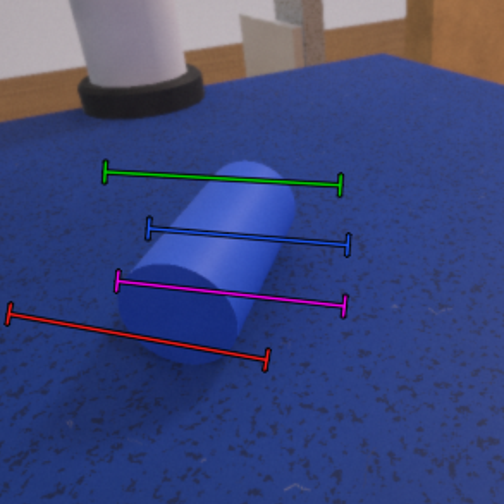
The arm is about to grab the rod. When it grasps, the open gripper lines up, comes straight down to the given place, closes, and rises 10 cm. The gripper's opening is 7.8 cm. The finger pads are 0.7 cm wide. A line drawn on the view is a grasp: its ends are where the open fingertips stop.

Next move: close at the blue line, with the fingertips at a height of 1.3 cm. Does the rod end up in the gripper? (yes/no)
yes
